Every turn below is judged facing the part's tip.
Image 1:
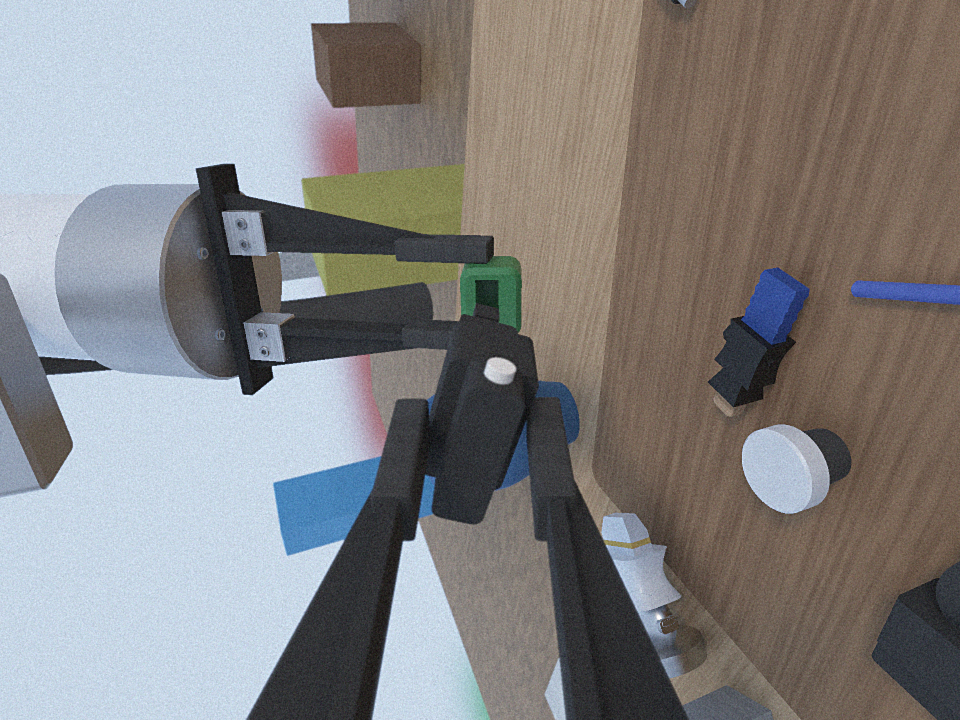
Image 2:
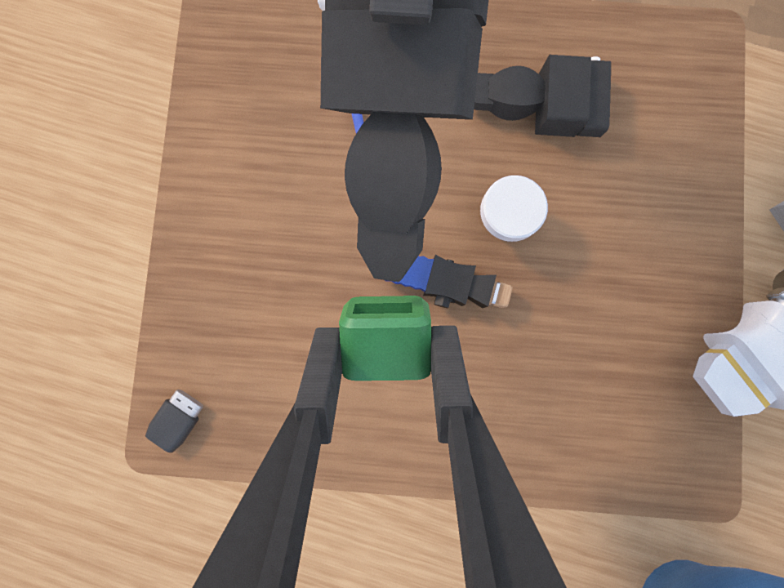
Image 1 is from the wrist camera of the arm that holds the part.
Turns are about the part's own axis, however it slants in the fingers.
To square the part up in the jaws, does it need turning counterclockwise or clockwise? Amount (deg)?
Clockwise, 17°
